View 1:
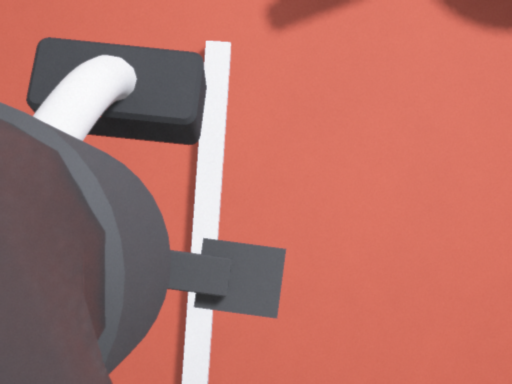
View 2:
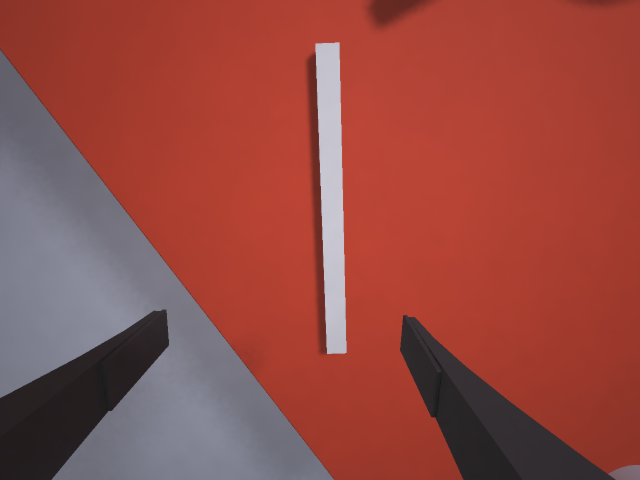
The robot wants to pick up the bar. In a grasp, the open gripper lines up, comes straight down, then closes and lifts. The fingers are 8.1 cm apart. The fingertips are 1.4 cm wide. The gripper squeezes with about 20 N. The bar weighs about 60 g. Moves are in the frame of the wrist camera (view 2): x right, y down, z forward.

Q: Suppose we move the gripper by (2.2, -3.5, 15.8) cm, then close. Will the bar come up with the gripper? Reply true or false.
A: true
